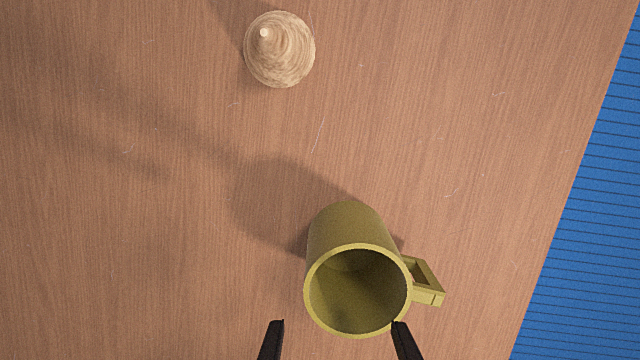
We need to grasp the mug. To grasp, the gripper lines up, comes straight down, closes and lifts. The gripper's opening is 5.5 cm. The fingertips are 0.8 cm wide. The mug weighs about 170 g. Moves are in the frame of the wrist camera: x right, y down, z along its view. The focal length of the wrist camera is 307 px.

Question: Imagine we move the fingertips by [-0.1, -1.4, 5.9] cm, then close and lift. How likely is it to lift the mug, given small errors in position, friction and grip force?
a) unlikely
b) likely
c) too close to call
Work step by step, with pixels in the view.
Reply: Open fingertips: [292, 266] and [370, 267]
Their height above the table: 5.0 cm
Way in: clear.
The fingers overlap it by 2.9 cm from their tips.
Width at the pads: 0.3 cm
Once gripped, the pads press on it head-on.
Weight: about 170 g
Center of mass: [359, 259], 3.8 cm horizontally from the middle of where it's gripped
The pads can hold that.
Answer: b
